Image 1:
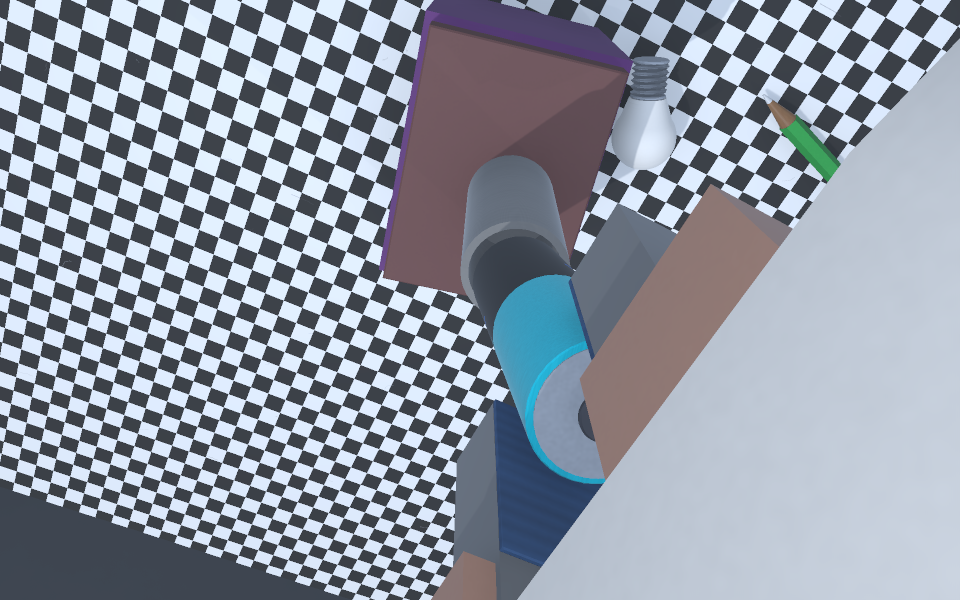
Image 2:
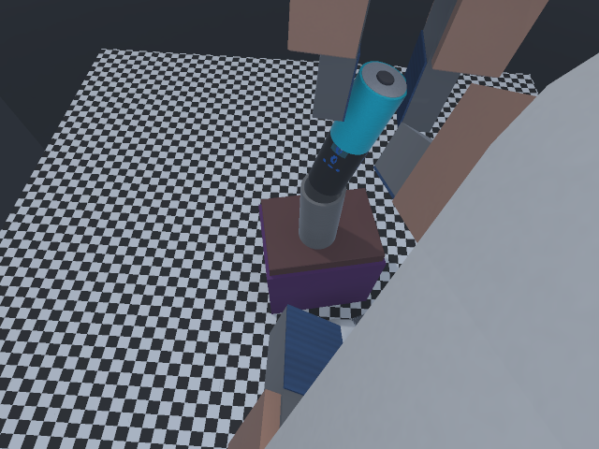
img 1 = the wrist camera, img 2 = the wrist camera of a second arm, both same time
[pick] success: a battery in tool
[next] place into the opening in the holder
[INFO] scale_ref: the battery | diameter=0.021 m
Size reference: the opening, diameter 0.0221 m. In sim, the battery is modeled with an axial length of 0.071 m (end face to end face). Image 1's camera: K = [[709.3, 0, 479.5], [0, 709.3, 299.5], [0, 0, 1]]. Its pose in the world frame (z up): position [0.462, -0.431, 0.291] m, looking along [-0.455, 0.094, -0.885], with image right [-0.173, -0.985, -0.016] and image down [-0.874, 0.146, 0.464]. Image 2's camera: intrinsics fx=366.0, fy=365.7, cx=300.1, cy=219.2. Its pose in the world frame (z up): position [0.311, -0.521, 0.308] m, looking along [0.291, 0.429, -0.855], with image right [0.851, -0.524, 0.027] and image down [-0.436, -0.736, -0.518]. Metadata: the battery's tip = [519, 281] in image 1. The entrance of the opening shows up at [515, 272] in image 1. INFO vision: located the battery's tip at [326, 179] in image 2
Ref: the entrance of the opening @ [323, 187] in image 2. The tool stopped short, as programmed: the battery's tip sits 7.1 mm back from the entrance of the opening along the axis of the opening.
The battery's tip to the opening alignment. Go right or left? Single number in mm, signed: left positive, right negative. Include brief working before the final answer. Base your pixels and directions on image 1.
Leading end at [519, 281], opening at [515, 272]
Gap along the axis ≈ 7.1 mm
Pushed straight in, it lands at [518, 268]
Its miss has a component of 2.9 px right
Scale that way ≈ 4.28 px/mm
Offset = 2.9 / 4.28 = 0.7 mm
So: 0.7
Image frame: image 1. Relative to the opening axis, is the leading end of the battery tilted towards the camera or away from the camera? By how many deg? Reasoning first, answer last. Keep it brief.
Leading end at [519, 281]
50 mm back along its center line: [569, 360]
If it were straight, that would be at [529, 417]
The difference has a component of 49.7 px towards the camera
At about 5.16 px/mm, that's 49.7 / 5.16 = 9.6 mm
Its rear end leans asin(9.6 / 50) = 11° that way, so its leading end points away from the camera
So: away, 11 deg
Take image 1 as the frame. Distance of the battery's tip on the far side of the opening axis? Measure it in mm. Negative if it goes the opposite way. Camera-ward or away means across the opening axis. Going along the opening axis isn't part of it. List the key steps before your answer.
Image 1: leading end at [519, 281], opening at [515, 272]
Image 2: leading end at [326, 179], opening at [323, 187]
Let g be the gap along the axis, d the offset away from image 1's camera, and s the offset to the right in image 1
s ≈ 0.7 mm
In image 1 it looks 2.1 mm out along the axis: 0.43 g + 0.9 d = 2.1
In image 2 it looks 4.2 mm out along the axis: 0.6 g - 0.46 d - 0.66 s = 4.2
Solving: g = 7.0 mm, d = -1.0 mm
So: -1.0
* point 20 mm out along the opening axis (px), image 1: [518, 313]
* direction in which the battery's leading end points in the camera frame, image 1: [-0.11, -0.27, 0.96]
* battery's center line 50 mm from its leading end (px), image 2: [363, 115]
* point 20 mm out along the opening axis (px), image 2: [326, 164]
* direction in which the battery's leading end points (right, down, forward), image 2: [-0.26, 0.47, 0.85]
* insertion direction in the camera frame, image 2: [-0.03, 0.52, 0.86]
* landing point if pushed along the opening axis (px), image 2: [325, 187]
